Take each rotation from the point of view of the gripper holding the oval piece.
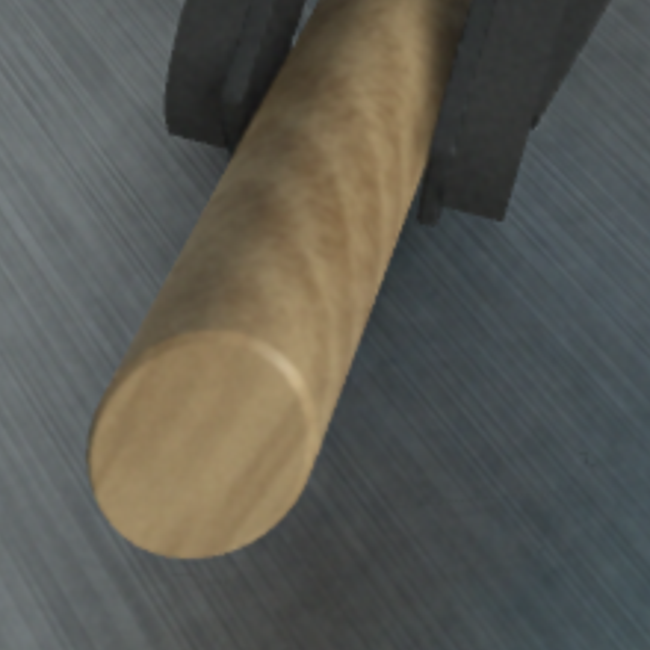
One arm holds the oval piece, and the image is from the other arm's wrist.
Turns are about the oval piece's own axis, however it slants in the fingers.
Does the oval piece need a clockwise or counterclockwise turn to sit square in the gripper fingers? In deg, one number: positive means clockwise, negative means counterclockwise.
+17
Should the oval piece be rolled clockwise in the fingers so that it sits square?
yes
